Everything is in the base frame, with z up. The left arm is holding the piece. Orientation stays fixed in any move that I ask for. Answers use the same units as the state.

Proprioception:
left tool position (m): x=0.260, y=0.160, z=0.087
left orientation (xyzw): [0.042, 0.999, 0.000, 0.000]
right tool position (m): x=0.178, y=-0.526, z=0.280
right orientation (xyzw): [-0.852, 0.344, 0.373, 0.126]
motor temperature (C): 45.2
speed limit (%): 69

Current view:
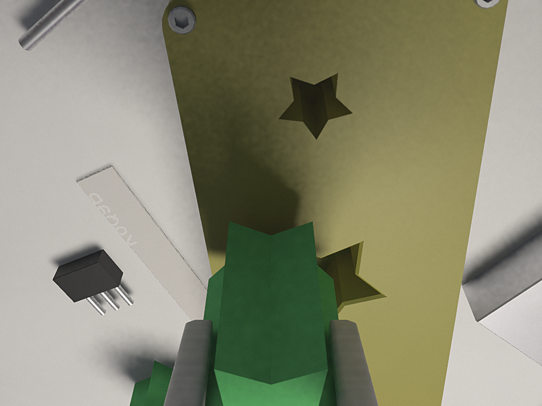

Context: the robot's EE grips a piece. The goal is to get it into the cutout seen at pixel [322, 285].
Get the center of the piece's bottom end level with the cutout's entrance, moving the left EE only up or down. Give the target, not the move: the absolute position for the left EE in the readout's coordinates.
x=0.260, y=0.160, z=0.079

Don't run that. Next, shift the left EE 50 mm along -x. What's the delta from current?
x=-0.050, y=0.000, z=0.000

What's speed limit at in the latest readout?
69%
